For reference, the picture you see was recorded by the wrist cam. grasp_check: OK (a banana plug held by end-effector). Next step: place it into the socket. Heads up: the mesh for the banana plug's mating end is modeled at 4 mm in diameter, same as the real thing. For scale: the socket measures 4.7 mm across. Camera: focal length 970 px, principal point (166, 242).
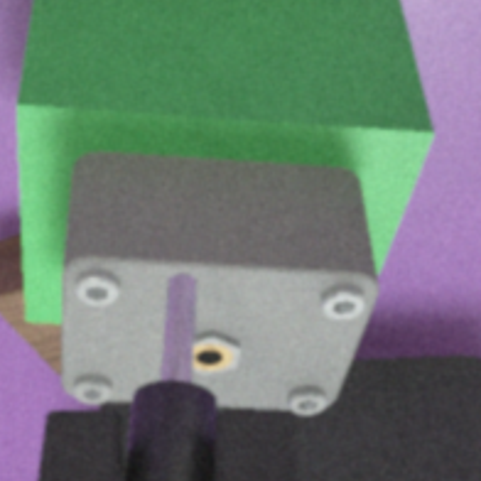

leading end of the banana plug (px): (183, 278)
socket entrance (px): (209, 357)
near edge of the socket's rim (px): (209, 349)
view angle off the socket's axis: 56.0°
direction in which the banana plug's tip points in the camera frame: [0.06, -0.80, 0.59]
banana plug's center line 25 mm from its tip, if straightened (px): (183, 446)
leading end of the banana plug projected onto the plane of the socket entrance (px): (182, 230)
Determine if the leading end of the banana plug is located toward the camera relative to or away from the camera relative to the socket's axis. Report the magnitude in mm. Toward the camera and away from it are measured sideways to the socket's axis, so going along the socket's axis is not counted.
toward, 31.3 mm
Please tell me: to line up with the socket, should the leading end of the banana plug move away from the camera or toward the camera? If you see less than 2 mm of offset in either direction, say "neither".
away
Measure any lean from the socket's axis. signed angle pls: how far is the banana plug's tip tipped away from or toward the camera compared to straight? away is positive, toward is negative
-4.2°
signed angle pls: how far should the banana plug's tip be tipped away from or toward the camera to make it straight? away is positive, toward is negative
+4.2°
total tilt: 5.4°
